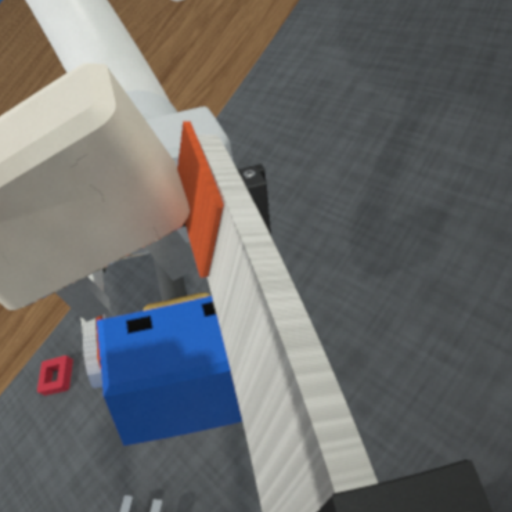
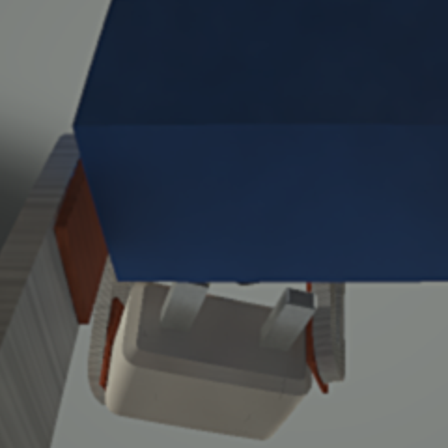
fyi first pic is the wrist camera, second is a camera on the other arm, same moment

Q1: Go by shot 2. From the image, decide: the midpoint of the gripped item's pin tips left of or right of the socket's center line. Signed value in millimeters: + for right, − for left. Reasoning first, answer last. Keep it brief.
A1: Tip at (249,286), socket at (281,255)
Gap along the axis ≈ 33.8 mm
Pushed straight in, it lands at (239,166)
Its miss has a component of 36.7 px left
Scale that way ≈ 6.45 px/mm
Offset = 36.7 / 6.45 = 5.7 mm
Answer: -5.7

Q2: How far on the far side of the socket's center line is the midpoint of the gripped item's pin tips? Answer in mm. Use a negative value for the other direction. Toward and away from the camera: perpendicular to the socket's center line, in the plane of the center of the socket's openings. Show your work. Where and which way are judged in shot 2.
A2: Tip at (249,286), socket at (281,255)
Gap along the axis ≈ 33.8 mm
Pushed straight in, it lands at (239,166)
Its miss has a component of 90.9 px away from the camera
Scale that way ≈ 4.89 px/mm
Offset = 90.9 / 4.89 = 18.6 mm
Answer: 18.6

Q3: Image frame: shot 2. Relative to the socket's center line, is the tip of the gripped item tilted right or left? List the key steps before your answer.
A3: Tip at (249,286)
30 mm back along its center line: (210,357)
If it were straight, that would be at (256,361)
The difference has a component of 45.1 px left
At about 4.41 px/mm, that's 45.1 / 4.41 = 10.2 mm
Its tail end leans asin(10.2 / 30) = 20° that way, so its tip points right
Answer: Right
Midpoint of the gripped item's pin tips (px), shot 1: (141,291)
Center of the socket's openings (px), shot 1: (177,316)
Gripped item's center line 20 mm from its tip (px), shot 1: (91,236)
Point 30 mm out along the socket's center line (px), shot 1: (162,241)
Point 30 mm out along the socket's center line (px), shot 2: (284,356)
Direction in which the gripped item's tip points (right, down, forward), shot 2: [0.34, -0.64, -0.69]
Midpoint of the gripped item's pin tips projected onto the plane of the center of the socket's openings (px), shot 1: (161,373)

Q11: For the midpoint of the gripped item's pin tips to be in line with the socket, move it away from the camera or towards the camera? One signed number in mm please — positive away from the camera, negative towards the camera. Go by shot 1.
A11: 18.0

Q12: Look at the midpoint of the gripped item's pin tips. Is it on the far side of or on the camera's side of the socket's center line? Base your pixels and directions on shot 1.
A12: Camera's side
